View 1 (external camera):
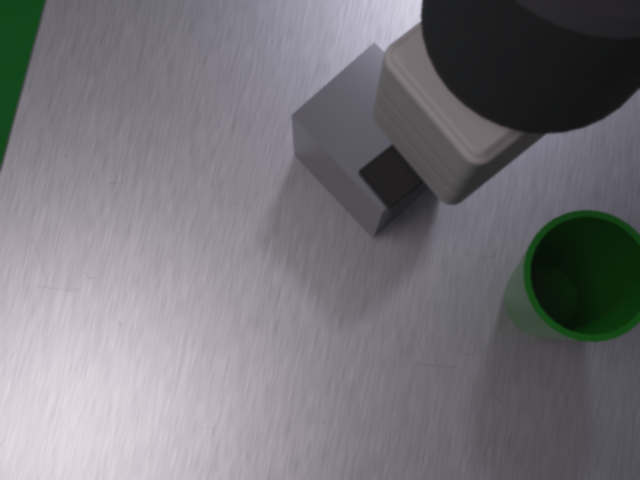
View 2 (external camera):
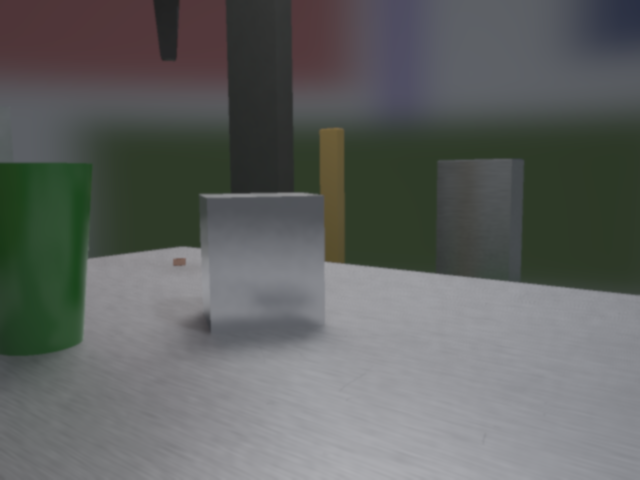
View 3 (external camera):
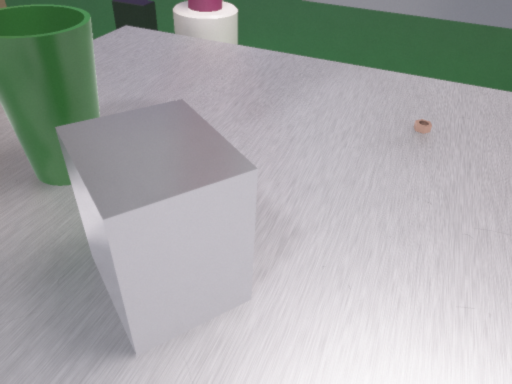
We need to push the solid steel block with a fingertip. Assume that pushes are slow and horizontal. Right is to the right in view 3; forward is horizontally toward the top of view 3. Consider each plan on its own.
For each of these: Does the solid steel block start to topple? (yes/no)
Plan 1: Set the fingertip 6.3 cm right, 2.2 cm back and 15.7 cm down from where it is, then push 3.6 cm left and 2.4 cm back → no
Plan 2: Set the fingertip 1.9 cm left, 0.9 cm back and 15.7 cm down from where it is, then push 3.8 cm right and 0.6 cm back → no
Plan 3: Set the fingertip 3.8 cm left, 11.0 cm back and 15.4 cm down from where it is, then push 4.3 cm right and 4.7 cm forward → no
